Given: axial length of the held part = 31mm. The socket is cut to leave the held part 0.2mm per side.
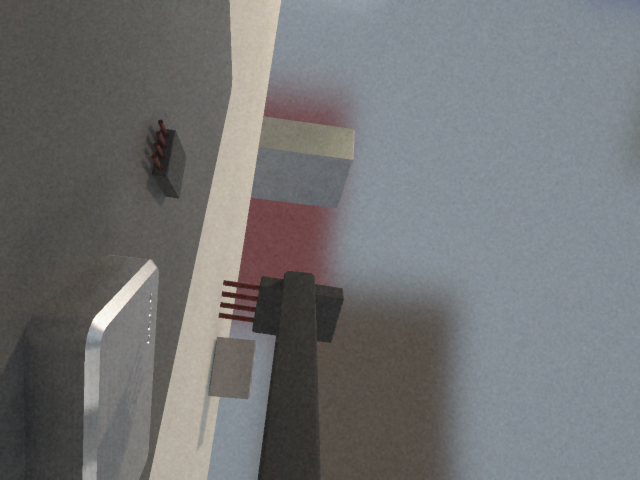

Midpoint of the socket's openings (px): (149, 318)
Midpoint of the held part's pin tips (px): (220, 299)
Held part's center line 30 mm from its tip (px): (335, 315)
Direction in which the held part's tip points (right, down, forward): [-0.98, -0.16, -0.14]
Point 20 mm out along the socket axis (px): (236, 327)
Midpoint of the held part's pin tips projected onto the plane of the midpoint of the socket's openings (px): (161, 293)
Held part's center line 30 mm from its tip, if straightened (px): (336, 311)
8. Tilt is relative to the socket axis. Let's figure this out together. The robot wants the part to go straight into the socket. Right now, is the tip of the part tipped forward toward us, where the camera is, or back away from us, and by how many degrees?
Forward toward us, 3 degrees.
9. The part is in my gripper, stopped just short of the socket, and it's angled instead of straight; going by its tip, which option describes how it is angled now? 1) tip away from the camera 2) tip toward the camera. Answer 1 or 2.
2
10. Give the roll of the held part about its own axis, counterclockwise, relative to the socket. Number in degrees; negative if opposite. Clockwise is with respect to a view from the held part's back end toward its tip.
15
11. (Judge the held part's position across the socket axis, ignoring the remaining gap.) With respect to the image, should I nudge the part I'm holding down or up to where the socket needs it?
down
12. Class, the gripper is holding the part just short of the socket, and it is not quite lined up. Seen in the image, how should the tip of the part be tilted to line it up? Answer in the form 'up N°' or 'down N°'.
down 2°
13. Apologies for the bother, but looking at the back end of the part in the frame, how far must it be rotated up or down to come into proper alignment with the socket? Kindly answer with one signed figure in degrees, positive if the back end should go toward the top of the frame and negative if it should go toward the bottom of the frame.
+2°
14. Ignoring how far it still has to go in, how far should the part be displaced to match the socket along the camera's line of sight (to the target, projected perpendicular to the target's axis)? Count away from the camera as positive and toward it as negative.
-8 mm
